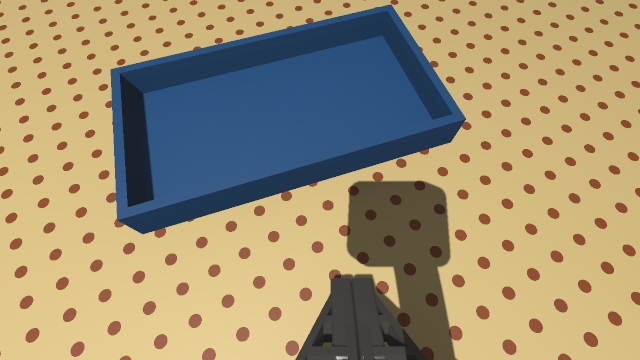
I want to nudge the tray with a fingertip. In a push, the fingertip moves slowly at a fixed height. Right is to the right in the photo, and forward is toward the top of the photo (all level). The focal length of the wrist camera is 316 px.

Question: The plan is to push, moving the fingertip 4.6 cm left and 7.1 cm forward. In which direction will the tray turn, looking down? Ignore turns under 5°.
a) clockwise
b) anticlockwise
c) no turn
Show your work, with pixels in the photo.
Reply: The push goes from [350, 287] to [246, 128].
In the photo, it goes mostly up.
The center of mass is at [282, 110].
The push's line passes left of the center of mass.
Pushing up, left of the center of mass, turns it clockwise.
Answer: a

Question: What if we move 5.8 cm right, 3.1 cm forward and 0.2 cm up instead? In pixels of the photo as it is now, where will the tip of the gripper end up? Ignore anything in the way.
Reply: [490, 204]

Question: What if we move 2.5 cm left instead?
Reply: [282, 287]
